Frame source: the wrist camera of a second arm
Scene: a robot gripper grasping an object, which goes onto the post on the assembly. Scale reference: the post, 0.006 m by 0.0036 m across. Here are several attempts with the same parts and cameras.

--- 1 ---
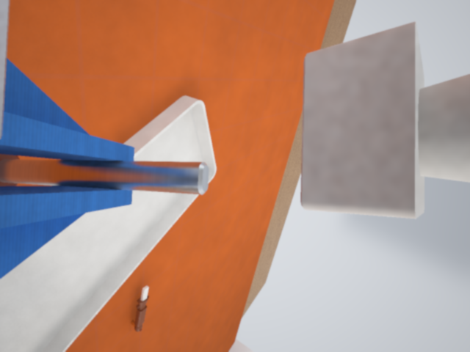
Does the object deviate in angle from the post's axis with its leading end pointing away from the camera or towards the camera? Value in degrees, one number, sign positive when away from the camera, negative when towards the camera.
17
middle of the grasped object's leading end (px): (325, 140)
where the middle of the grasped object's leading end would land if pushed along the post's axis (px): (188, 142)
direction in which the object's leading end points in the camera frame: [-0.79, 0.00, 0.61]

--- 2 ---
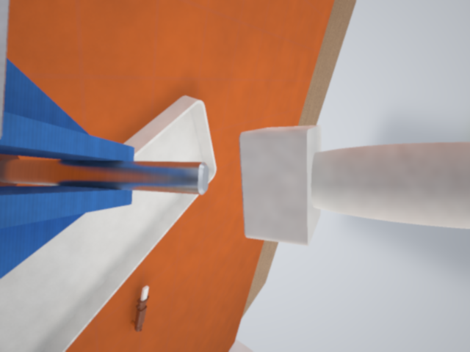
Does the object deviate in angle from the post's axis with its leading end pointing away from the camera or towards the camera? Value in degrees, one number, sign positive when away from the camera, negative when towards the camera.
4
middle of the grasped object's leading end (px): (257, 177)
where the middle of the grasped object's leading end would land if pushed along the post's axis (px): (215, 176)
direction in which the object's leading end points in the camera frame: [-0.91, -0.03, 0.42]

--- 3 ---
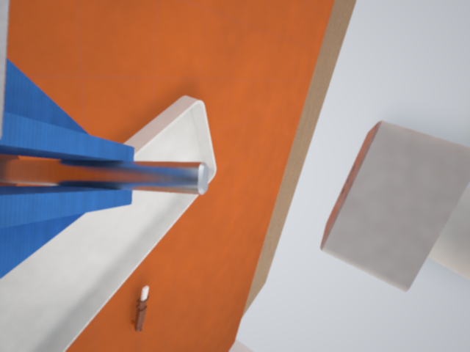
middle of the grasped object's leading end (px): (346, 183)
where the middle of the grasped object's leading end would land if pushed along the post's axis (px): (202, 177)
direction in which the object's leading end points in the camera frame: [-0.86, -0.39, 0.32]
